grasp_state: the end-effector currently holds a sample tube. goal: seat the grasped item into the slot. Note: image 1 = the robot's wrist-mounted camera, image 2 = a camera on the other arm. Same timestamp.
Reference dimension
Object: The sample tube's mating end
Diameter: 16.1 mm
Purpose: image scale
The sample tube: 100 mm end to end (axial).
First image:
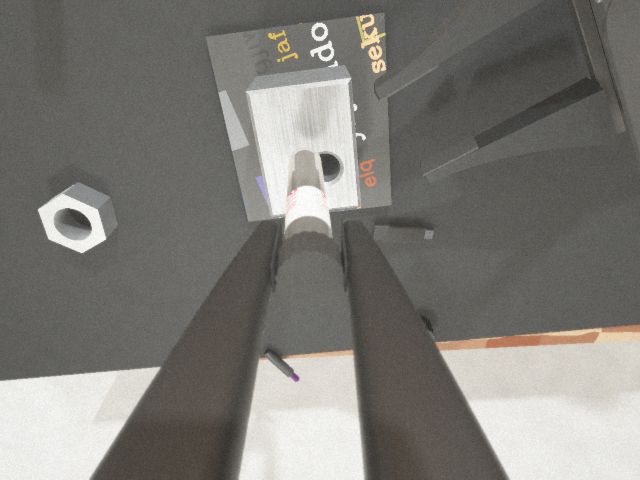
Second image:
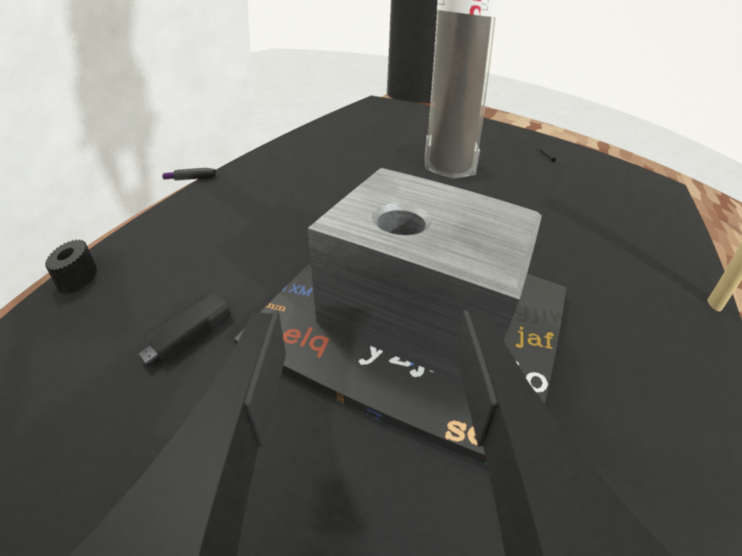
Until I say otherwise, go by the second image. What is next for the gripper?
Shift the sample tube 13.8 mm to the left and 5.3 mm toward the viewer. Then guide it straight in.
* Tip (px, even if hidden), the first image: [304, 162]
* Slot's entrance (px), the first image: [325, 169]
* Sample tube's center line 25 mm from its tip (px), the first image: [305, 181]
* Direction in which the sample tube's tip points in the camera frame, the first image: [-0.05, -0.50, 0.87]
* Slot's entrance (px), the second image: [401, 218]
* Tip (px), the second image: [450, 167]
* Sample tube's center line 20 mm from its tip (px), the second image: [457, 108]
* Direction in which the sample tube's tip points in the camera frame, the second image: [-0.01, 0.74, 0.67]
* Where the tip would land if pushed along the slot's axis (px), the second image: [443, 215]
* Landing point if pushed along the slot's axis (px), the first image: [305, 150]
